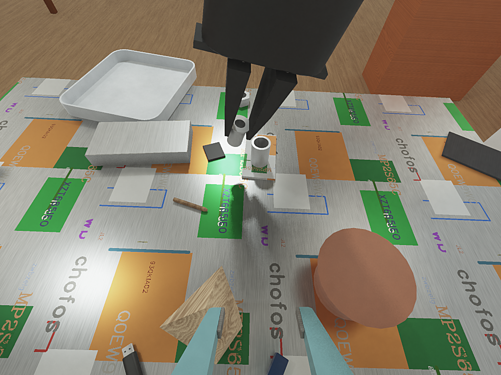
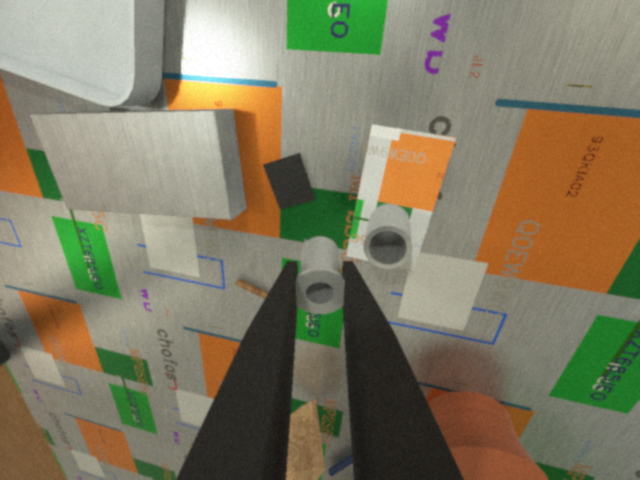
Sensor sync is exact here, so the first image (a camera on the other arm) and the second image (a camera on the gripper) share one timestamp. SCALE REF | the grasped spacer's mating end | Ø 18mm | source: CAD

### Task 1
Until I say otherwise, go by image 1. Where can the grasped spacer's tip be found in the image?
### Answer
(234, 140)
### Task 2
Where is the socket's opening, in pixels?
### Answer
(261, 142)
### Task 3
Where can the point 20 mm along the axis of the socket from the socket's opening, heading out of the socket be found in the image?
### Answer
(262, 130)
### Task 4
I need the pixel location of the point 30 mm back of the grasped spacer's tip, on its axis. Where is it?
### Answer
(240, 123)
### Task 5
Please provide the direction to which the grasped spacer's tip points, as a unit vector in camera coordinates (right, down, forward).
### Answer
[-0.26, 0.45, 0.86]
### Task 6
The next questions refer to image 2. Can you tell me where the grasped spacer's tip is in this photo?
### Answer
(319, 251)
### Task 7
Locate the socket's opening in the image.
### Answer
(387, 248)
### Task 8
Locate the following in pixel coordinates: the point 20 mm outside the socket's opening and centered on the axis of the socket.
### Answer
(386, 268)
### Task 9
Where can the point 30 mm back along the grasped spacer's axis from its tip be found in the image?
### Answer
(319, 292)
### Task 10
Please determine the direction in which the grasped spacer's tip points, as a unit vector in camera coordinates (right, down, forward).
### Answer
[0.00, -0.54, 0.84]
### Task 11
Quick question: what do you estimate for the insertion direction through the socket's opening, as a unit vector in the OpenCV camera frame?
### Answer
[0.22, -0.42, 0.88]
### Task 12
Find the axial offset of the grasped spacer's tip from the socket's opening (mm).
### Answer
6 mm
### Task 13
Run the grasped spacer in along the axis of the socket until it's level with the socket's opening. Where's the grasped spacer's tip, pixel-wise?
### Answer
(322, 246)
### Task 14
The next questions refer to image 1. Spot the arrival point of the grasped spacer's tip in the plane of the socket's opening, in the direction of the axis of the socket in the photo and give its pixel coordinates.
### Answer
(234, 144)
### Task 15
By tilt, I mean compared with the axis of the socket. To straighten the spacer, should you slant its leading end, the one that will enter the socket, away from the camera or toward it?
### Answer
toward
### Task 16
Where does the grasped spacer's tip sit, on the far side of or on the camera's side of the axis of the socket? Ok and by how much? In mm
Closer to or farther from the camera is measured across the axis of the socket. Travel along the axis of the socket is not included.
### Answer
camera's side, 5 mm
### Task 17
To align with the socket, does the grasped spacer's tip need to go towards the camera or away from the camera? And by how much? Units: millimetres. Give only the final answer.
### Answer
away, 5 mm
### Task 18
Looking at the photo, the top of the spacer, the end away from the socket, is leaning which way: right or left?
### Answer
right
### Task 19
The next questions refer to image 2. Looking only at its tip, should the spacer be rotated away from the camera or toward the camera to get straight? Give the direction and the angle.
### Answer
Away from the camera, 5°
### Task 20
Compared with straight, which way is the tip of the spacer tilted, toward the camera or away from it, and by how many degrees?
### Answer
Toward the camera, 5°
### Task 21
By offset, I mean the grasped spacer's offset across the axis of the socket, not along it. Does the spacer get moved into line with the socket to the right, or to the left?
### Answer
right
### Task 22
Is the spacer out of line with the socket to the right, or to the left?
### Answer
left
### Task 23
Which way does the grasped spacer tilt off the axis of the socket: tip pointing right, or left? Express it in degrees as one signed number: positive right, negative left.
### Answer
-14
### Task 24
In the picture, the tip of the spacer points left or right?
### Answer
left
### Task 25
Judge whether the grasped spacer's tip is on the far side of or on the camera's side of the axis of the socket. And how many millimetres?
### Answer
far side, 9 mm
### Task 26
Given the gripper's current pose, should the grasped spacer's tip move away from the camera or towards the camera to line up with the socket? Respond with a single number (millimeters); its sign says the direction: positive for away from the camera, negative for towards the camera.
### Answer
-9
